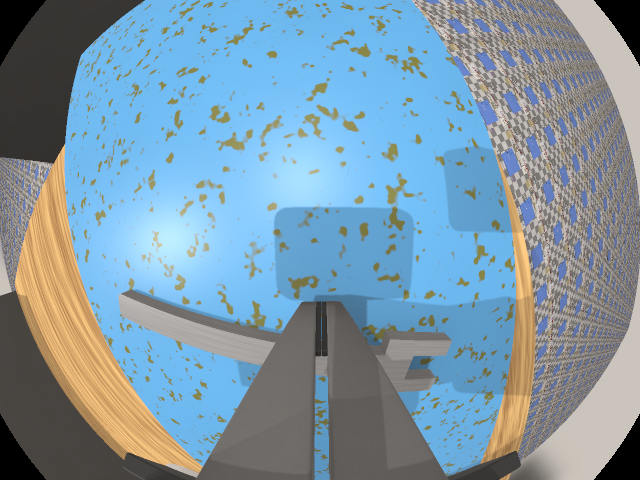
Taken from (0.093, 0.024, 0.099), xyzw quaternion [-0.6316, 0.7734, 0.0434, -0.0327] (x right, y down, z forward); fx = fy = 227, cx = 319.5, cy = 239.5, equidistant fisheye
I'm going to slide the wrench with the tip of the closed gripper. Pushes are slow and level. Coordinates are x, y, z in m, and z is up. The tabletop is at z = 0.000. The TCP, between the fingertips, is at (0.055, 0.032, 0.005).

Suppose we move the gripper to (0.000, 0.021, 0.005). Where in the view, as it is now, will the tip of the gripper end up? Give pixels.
(361, 387)

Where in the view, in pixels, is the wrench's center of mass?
(280, 351)

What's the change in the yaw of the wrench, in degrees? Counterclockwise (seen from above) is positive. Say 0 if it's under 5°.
-16
